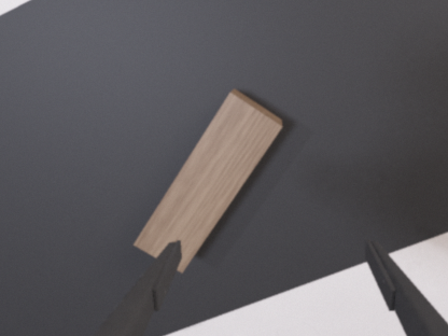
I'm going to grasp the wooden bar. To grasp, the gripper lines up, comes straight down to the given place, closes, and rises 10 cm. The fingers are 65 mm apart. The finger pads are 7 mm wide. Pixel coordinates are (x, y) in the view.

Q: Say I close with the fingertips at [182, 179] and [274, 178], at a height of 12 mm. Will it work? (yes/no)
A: no
